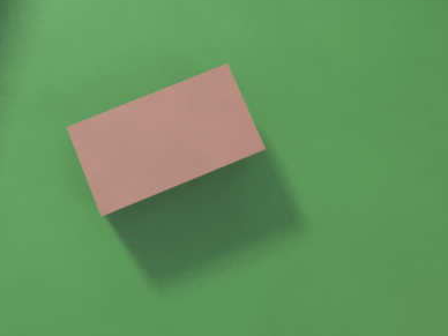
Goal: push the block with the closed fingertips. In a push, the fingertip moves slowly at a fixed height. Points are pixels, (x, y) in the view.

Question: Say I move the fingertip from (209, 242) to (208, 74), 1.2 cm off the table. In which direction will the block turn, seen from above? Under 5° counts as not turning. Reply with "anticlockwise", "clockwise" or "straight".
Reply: anticlockwise
